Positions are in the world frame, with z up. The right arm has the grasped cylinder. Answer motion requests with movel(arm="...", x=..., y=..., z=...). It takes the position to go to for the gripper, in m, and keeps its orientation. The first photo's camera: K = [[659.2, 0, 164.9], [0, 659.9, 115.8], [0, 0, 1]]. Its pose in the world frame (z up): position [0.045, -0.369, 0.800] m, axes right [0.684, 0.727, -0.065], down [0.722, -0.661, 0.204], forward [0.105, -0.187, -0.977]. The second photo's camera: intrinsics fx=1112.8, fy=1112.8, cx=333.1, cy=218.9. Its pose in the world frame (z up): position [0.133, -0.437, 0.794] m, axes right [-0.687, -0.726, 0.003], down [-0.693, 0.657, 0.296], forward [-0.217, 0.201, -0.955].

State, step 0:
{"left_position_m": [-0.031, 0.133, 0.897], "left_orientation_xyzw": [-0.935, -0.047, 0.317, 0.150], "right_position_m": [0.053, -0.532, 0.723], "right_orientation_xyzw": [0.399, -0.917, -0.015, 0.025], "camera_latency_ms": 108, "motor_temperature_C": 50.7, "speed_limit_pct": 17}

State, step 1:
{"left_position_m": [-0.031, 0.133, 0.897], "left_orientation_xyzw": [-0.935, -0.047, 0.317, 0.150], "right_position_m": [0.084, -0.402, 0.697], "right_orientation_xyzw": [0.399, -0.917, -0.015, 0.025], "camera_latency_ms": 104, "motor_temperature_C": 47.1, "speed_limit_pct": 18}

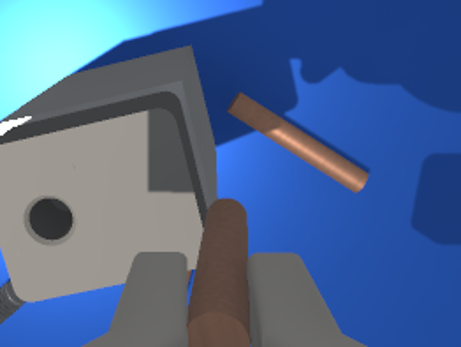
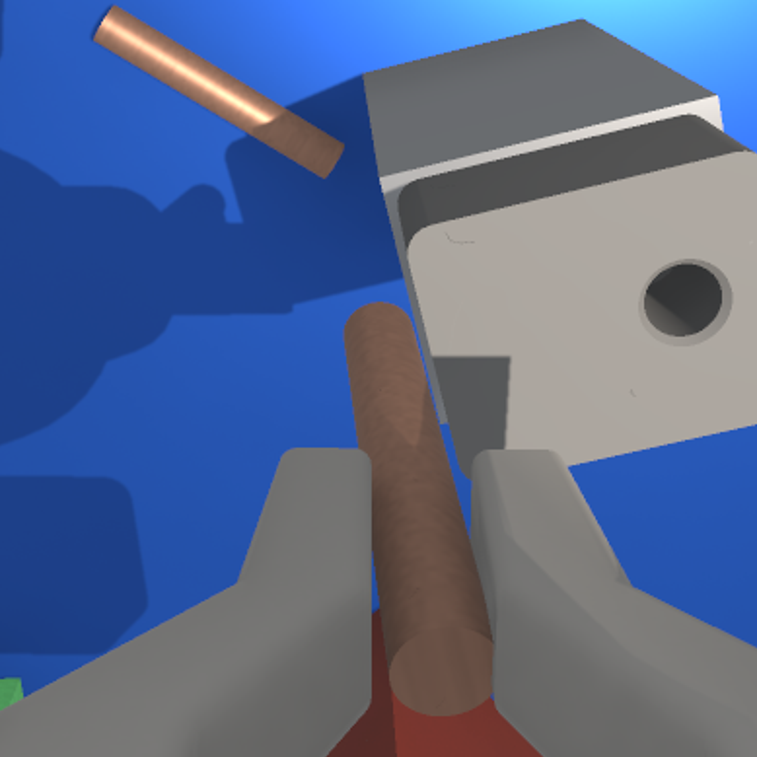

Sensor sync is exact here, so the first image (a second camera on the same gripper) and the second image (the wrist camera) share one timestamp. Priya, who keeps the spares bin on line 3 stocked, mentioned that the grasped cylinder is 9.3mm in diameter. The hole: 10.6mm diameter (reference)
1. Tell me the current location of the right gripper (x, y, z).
[0.084, -0.402, 0.697]
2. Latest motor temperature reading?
47.1 C
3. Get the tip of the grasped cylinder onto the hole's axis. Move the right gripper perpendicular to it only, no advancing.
movel(arm="right", x=0.058, y=-0.434, z=0.697)
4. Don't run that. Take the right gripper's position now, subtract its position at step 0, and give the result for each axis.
[0.031, 0.130, -0.026]
